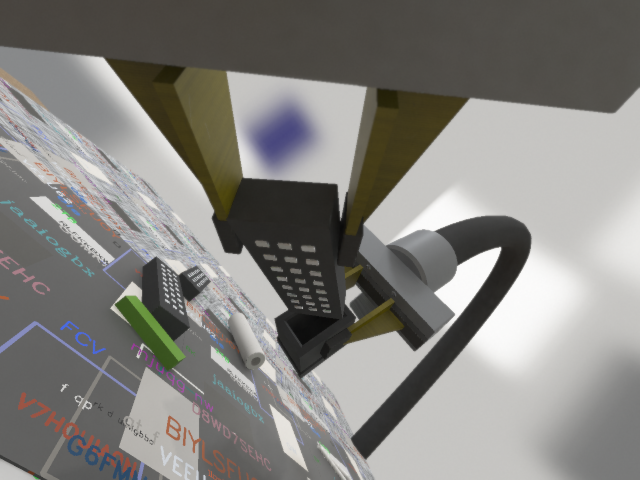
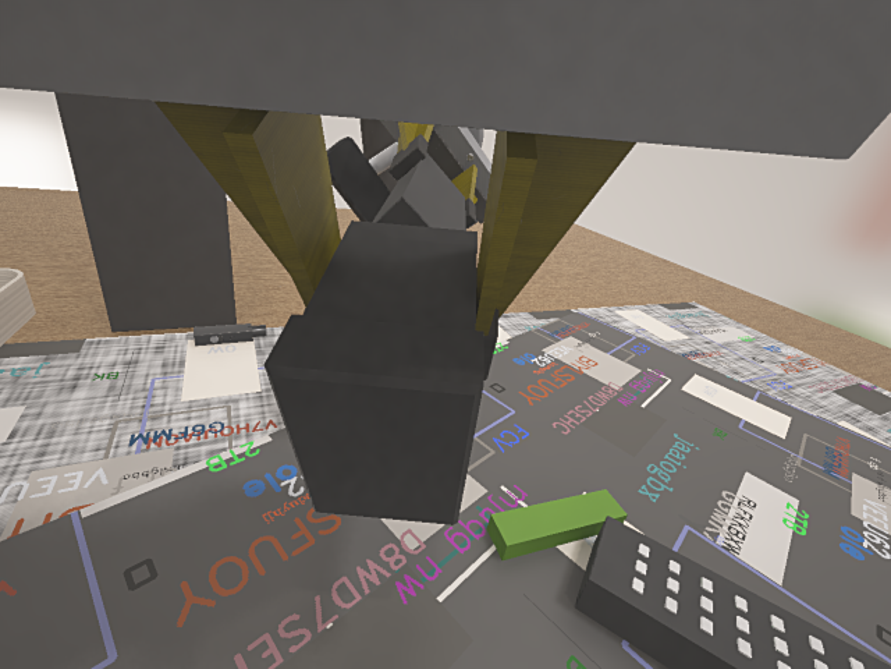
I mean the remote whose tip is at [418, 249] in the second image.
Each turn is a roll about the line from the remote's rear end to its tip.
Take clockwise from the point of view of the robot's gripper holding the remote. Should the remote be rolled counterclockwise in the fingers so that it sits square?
Yes
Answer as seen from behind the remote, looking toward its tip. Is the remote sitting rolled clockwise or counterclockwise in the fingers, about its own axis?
Clockwise
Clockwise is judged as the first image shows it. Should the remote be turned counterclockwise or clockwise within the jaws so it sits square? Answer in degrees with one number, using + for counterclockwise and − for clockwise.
4
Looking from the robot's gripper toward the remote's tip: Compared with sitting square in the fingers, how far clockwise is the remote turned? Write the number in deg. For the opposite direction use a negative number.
4
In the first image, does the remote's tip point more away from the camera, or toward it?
Away
